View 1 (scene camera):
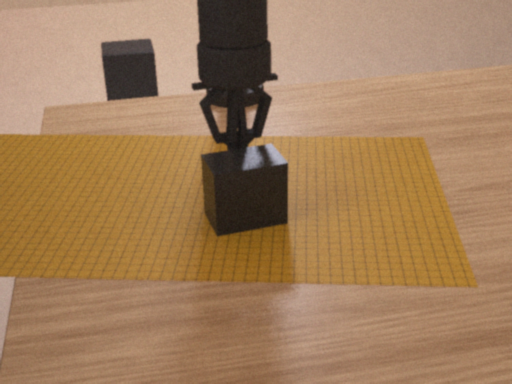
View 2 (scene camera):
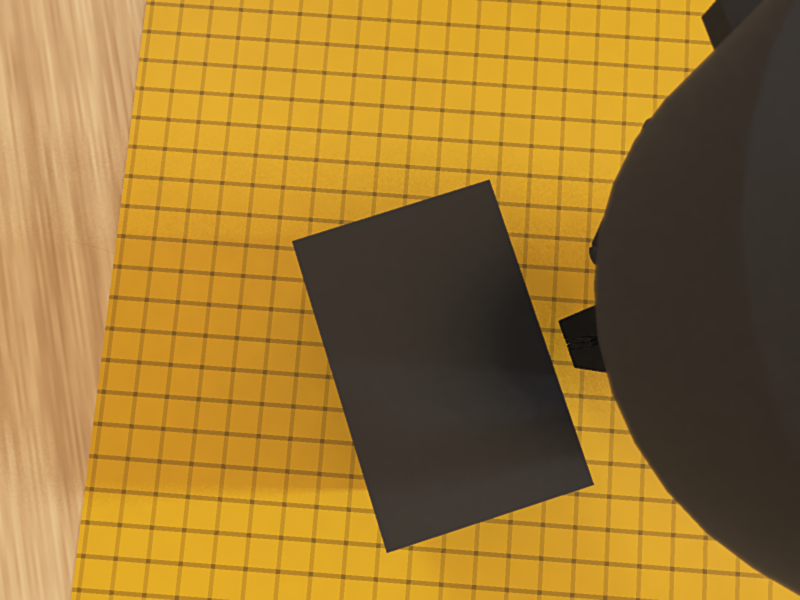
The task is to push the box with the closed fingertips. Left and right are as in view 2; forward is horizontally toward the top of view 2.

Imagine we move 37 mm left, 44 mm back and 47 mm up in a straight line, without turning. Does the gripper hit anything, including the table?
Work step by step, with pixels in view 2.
Path of the gripper's tip: [584, 338] to [502, 505]
Height above the table: 13 mm to 60 mm
After 30 mm, a finger hits the box at [588, 470].
Answer: Yes
